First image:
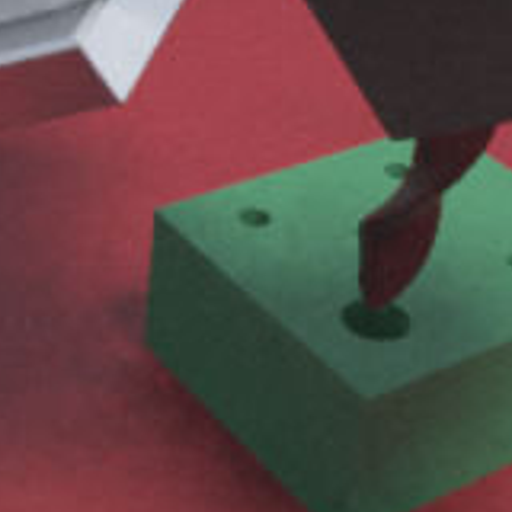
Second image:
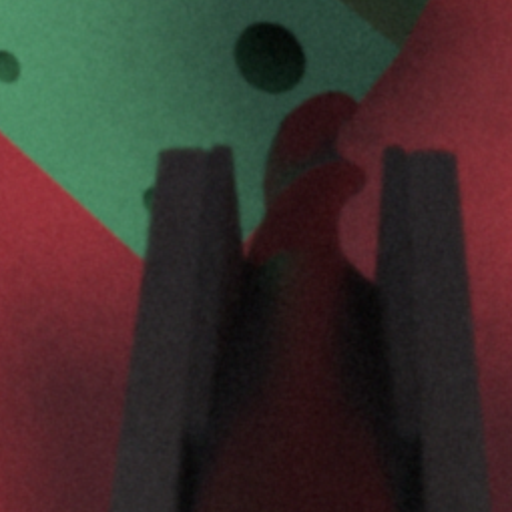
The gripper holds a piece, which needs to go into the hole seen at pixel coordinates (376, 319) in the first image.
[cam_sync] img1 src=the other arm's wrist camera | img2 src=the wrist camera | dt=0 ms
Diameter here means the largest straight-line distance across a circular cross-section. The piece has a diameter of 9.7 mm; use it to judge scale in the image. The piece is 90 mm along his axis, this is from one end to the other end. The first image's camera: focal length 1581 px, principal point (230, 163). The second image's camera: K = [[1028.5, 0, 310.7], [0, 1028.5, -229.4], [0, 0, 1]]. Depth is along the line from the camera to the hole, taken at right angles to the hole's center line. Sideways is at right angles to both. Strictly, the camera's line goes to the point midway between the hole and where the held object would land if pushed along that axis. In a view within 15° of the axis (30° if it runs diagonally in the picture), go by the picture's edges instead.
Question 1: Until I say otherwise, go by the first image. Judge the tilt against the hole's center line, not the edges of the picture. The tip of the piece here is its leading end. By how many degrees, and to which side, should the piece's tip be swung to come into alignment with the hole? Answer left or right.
10 degrees, right
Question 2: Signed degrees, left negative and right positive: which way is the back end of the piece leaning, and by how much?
+10°
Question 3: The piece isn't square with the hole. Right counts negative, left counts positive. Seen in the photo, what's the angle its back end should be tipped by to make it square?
10°
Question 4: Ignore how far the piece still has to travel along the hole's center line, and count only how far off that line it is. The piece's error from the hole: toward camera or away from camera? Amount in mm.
Toward camera, 11.0 mm.
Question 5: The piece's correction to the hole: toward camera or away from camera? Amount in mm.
Away from camera, 11.0 mm.
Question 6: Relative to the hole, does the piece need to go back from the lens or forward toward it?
Back from the lens, 11.0 mm.
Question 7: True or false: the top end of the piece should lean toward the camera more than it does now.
False
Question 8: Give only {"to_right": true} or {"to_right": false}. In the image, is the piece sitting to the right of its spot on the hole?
{"to_right": false}
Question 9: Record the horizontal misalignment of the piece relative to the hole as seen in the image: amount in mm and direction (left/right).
1.2 mm left
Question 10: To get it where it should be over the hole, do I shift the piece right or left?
right
